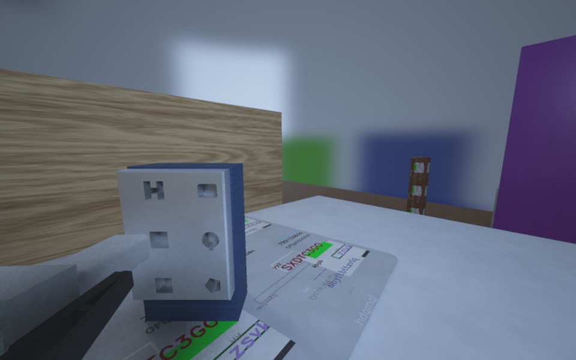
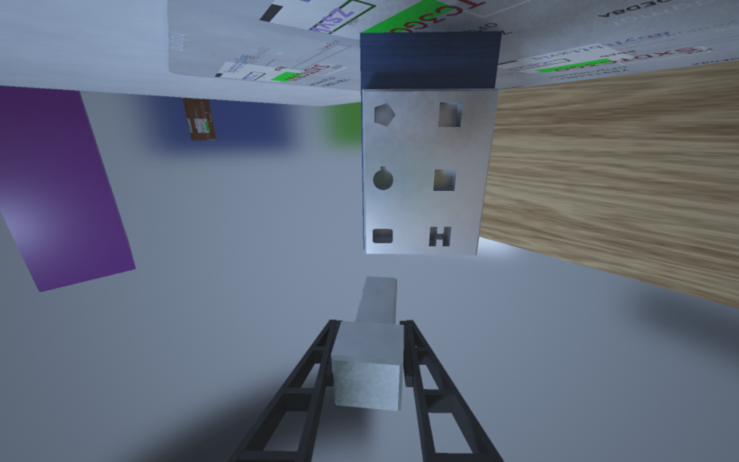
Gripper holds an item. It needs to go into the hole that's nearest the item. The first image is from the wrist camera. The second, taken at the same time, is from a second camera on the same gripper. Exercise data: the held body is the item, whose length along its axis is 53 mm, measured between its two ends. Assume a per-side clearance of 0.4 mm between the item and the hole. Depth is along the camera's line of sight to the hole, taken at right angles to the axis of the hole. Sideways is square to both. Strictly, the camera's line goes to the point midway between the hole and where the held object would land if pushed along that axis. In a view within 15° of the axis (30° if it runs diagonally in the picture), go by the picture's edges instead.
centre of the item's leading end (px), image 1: [131, 246]
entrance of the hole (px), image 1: [207, 190]
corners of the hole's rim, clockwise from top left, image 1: [197, 183], [216, 183], [217, 197], [198, 197]
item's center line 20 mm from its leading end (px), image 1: [93, 269]
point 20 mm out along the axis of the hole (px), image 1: [196, 196]
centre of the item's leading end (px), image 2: [381, 286]
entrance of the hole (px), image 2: [382, 236]
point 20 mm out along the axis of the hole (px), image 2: [382, 246]
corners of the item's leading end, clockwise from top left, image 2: [365, 275], [397, 277], [396, 297], [365, 295]
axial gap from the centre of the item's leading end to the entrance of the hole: 87.3 mm
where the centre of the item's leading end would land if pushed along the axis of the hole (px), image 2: [382, 227]
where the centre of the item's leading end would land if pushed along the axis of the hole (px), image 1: [207, 199]
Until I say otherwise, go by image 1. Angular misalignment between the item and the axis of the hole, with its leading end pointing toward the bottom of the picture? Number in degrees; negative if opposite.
1
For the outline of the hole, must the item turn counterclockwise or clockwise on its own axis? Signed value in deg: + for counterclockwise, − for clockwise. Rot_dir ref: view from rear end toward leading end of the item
0
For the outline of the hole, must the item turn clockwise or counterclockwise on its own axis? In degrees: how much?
0°
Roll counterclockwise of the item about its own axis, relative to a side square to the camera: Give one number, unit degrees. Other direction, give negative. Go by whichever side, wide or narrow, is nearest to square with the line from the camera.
-31
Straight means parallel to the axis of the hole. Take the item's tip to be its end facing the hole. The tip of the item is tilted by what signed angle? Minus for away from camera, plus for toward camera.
-5°
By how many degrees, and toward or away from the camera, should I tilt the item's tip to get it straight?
5 degrees, toward the camera.
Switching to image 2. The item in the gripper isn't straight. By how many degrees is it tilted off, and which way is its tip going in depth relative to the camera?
3°, tip toward the camera
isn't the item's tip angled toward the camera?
yes
